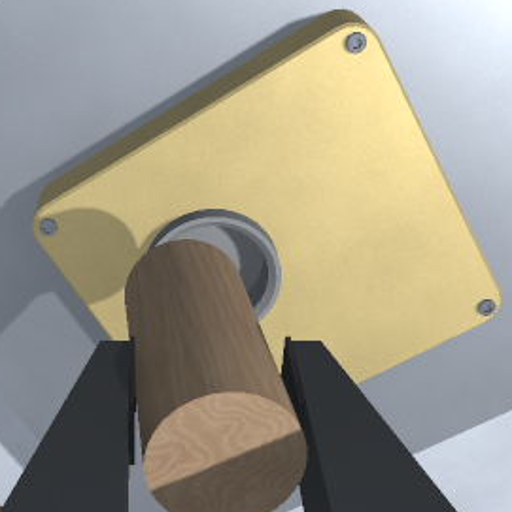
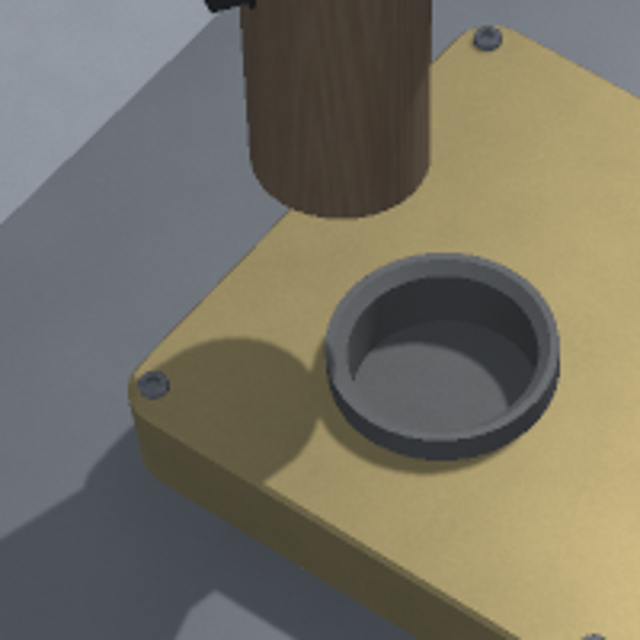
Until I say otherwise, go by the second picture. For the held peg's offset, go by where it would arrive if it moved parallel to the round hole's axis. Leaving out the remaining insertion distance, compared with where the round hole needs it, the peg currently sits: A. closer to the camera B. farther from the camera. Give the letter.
B
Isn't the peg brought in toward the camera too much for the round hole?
No
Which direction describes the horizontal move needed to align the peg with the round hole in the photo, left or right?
Right
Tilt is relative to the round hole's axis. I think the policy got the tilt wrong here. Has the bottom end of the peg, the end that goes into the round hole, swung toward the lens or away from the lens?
toward
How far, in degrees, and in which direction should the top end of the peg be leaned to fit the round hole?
3° to the left
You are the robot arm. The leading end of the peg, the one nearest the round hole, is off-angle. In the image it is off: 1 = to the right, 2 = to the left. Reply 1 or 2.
2
